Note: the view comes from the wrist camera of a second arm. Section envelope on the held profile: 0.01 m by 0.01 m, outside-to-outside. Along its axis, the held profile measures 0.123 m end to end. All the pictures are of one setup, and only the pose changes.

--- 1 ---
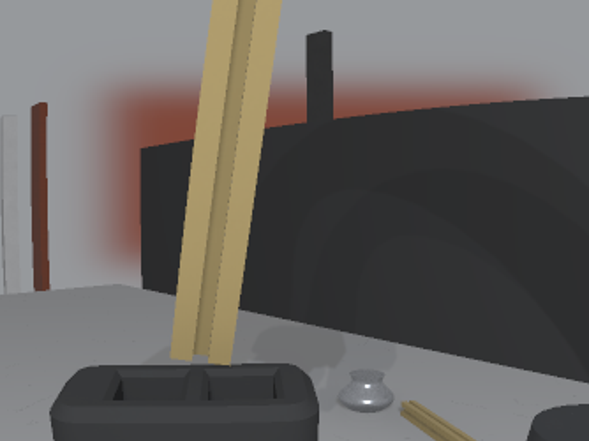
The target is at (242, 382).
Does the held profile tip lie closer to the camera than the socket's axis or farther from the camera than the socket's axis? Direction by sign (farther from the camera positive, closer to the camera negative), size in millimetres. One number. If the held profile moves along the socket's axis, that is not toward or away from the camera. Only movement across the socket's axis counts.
12

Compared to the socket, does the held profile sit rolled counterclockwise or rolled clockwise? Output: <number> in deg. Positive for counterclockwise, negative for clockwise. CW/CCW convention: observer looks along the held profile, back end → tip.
0

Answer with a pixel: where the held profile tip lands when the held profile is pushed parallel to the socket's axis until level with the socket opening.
(201, 356)

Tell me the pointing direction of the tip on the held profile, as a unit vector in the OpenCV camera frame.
[-0.13, 0.93, 0.33]

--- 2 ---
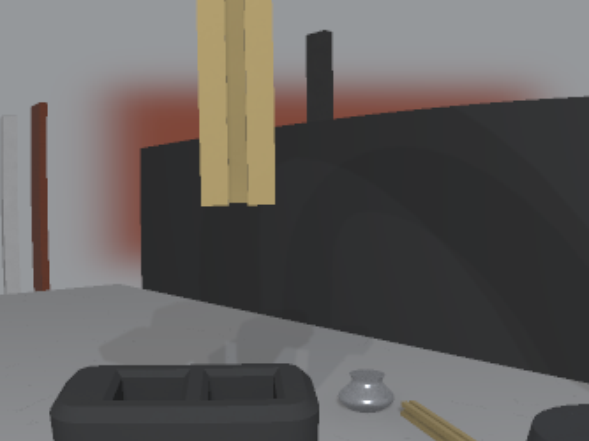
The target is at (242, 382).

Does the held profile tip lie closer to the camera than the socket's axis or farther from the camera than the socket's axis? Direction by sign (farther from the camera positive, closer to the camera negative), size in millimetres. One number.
0

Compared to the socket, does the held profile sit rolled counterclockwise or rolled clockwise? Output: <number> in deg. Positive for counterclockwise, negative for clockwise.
0

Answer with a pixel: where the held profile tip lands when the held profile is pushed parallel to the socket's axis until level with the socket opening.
(241, 383)

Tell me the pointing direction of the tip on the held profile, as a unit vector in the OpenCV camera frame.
[0.02, 0.96, 0.27]

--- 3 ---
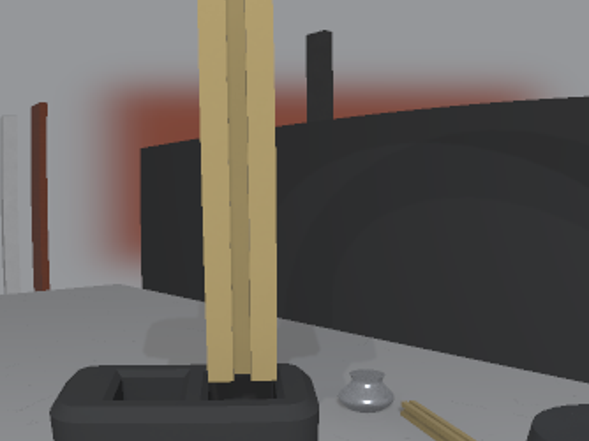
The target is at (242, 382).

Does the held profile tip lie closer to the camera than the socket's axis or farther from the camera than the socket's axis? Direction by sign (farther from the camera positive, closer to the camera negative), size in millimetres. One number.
0

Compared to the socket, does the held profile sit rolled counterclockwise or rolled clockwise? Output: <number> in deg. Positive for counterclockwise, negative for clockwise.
0

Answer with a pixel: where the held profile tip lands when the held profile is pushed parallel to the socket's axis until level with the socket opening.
(242, 382)

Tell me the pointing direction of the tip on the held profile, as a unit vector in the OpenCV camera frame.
[0.02, 0.96, 0.27]

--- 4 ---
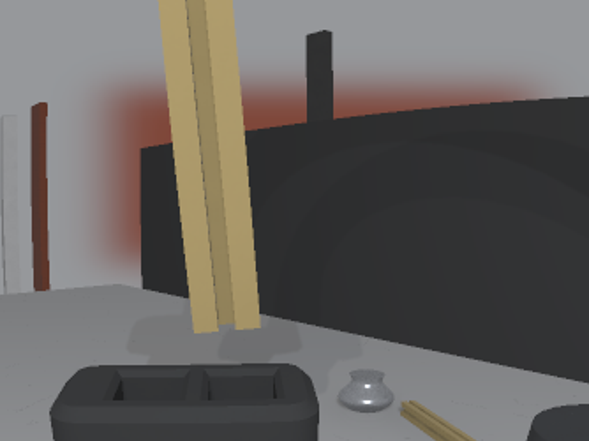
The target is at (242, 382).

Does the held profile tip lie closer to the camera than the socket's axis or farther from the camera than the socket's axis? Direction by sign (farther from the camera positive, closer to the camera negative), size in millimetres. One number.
4

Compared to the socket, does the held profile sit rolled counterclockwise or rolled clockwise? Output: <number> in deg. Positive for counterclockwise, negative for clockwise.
0

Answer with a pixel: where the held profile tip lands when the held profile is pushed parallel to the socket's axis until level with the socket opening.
(228, 372)

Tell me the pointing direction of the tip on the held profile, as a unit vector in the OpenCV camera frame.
[0.09, 0.94, 0.32]

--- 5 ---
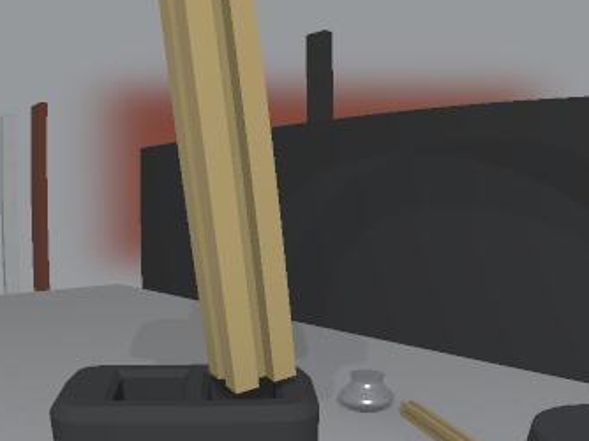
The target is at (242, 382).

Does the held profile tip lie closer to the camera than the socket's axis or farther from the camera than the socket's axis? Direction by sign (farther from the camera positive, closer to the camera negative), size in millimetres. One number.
0

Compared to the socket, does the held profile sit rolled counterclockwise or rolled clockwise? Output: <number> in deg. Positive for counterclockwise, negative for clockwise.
25

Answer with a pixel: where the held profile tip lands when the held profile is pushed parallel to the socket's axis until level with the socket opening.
(252, 382)

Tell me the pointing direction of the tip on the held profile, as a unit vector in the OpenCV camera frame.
[0.12, 0.95, 0.29]

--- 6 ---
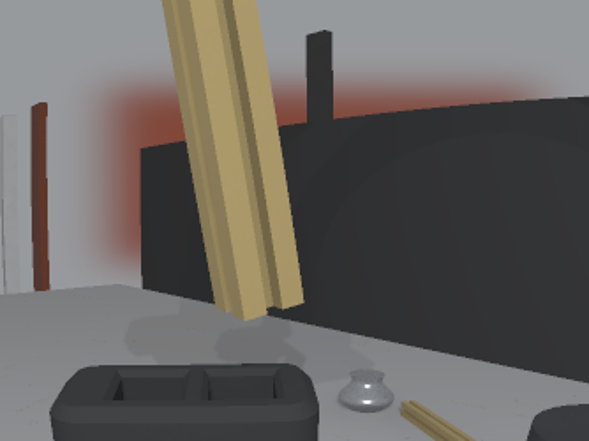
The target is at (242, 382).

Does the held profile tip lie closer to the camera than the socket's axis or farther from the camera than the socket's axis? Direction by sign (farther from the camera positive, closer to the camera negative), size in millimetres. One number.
2

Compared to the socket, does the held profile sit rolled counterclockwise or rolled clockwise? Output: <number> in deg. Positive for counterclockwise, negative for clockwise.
26

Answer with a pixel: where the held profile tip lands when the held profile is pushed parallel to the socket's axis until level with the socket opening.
(259, 378)

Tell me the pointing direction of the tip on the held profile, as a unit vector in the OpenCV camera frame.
[0.16, 0.95, 0.27]

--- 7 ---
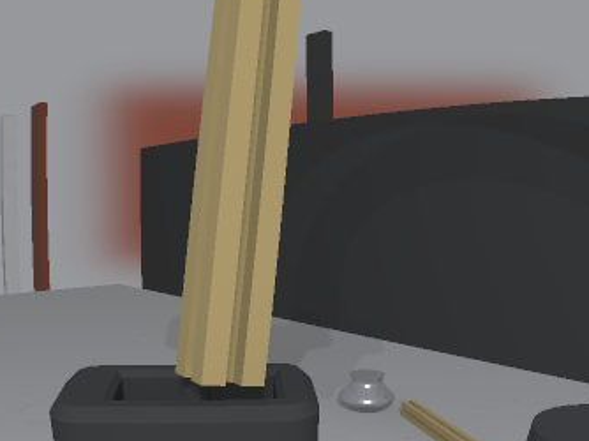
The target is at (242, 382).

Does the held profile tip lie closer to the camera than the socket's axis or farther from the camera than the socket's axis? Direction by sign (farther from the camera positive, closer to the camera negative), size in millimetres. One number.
-3

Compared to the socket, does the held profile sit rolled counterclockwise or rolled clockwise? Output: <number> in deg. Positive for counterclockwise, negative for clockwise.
26

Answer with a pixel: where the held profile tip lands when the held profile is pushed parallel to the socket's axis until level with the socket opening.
(219, 391)

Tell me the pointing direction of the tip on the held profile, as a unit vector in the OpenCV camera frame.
[-0.10, 0.99, 0.04]

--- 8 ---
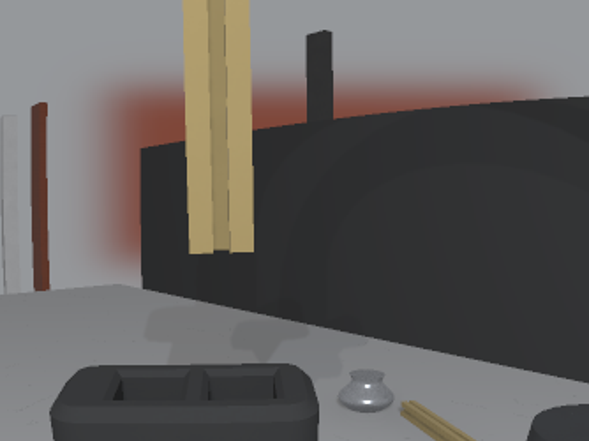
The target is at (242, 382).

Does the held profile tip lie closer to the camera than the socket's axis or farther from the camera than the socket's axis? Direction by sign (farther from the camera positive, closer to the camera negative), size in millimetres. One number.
11

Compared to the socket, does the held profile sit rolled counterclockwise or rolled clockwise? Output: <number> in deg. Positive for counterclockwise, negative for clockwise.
3

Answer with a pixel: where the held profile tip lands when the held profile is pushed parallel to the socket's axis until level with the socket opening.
(223, 357)

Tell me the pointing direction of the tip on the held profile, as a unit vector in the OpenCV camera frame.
[0.02, 0.96, 0.27]
